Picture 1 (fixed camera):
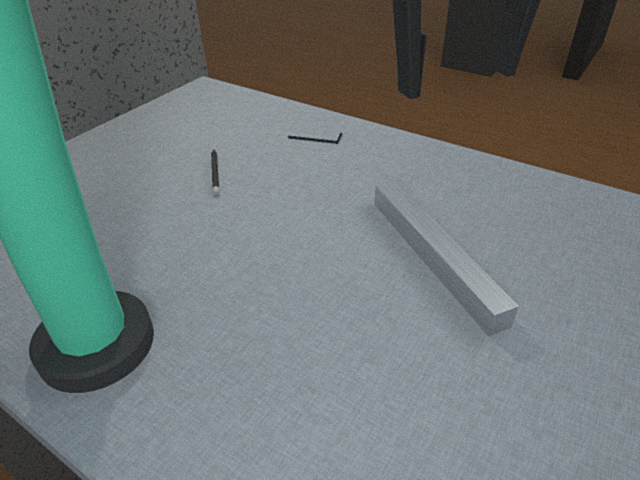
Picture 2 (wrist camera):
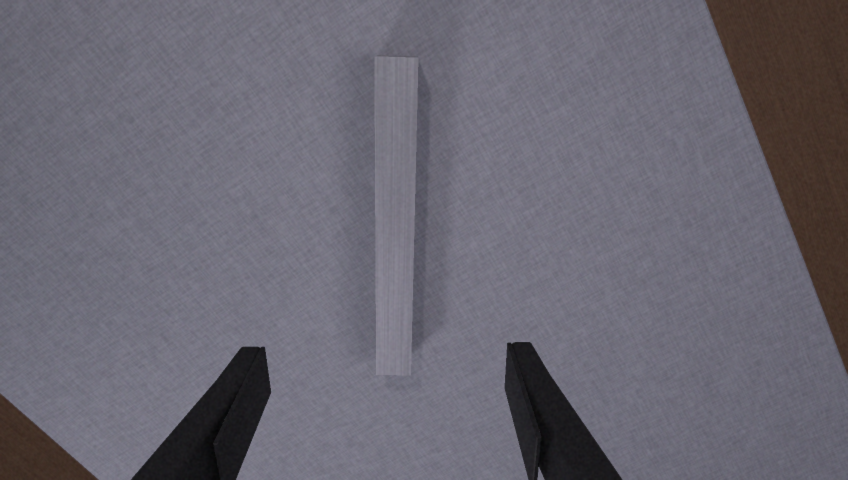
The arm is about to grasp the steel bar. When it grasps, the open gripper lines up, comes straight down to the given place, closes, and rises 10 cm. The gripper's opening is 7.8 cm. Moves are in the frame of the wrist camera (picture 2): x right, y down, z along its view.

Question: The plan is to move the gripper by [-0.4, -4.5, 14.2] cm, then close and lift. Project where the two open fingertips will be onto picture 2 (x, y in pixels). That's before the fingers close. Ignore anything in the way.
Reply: [333, 235] and [462, 233]

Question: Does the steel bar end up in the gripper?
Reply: Yes.

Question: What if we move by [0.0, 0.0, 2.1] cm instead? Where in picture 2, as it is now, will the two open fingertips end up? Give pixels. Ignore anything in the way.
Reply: [286, 355] and [496, 351]

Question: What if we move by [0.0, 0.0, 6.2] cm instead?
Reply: [310, 334] and [483, 331]

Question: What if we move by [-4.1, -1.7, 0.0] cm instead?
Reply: [144, 318] and [382, 314]

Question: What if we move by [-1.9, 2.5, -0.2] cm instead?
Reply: [207, 447] and [447, 443]

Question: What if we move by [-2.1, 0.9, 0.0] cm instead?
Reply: [203, 396] and [440, 391]

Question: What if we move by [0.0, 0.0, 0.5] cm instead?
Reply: [273, 365] and [503, 361]

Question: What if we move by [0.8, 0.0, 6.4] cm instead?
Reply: [328, 334] and [501, 331]
